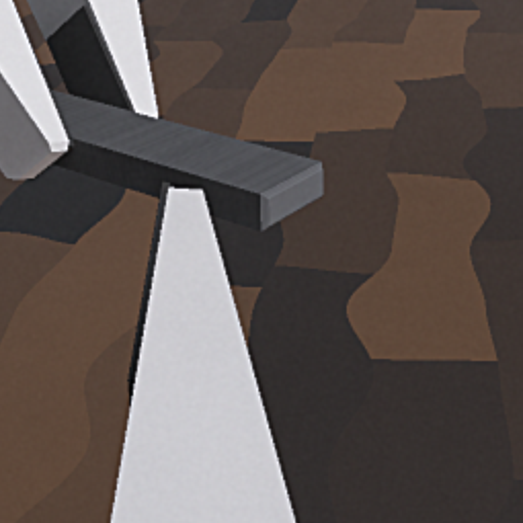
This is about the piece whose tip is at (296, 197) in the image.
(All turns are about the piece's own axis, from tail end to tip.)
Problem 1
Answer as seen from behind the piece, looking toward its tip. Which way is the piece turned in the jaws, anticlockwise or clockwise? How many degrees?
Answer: 13 degrees clockwise

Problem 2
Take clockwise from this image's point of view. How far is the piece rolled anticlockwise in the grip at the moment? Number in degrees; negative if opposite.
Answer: 13
